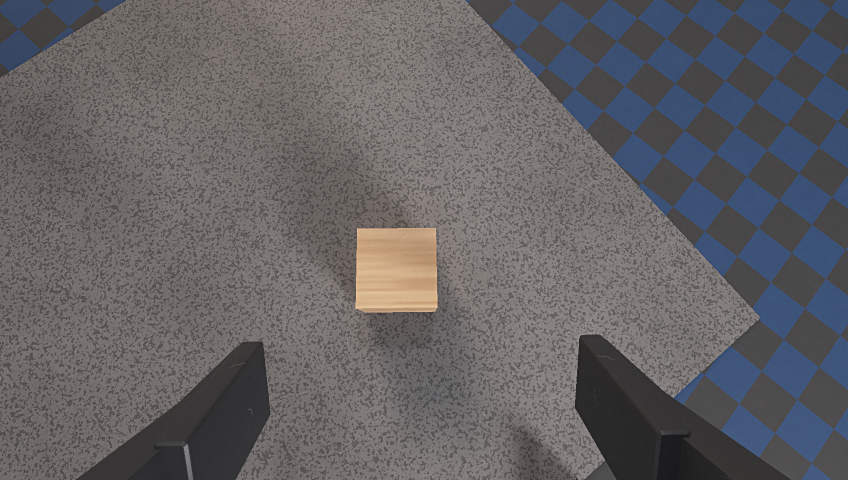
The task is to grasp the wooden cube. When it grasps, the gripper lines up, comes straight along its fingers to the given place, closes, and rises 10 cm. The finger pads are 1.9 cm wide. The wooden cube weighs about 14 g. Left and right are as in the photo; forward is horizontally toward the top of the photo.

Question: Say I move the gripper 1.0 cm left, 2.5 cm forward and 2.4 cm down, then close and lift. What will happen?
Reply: The fingers miss it, and close on air.

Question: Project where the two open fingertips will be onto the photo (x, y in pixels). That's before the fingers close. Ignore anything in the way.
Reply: (267, 292) and (516, 287)

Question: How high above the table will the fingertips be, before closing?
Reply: 3.9 cm
